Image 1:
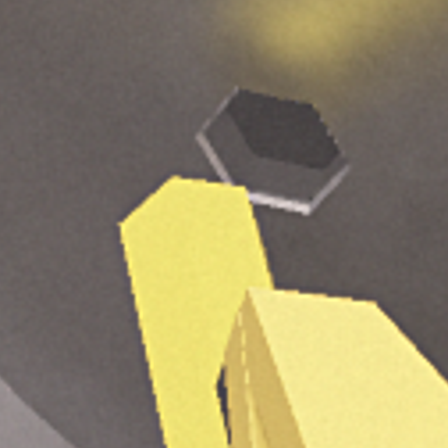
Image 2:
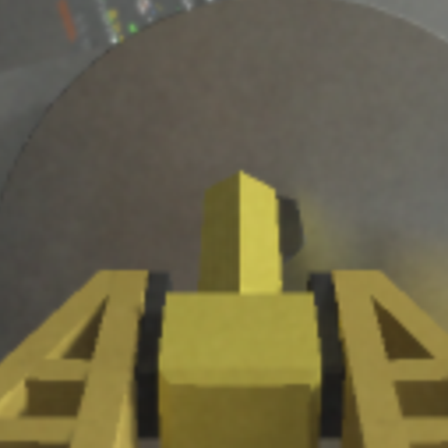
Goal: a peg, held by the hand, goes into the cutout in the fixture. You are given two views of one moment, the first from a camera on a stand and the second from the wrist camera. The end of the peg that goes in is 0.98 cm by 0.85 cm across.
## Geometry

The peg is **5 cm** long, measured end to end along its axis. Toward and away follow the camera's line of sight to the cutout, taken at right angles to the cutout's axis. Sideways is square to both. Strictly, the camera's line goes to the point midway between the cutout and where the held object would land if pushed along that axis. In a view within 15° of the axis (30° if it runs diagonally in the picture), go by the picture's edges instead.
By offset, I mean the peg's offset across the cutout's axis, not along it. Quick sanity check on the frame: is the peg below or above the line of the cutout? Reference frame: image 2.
Above
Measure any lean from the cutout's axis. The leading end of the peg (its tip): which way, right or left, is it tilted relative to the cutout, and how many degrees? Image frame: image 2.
Left, 10°
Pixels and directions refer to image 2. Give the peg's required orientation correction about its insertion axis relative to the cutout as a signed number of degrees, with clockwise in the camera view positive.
-14°
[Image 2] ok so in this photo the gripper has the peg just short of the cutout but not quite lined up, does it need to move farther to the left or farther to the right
farther to the right
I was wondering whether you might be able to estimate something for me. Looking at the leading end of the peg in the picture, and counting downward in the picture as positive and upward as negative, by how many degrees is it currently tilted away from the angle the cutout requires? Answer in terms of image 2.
-24°
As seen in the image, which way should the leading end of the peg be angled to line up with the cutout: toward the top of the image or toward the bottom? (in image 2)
bottom
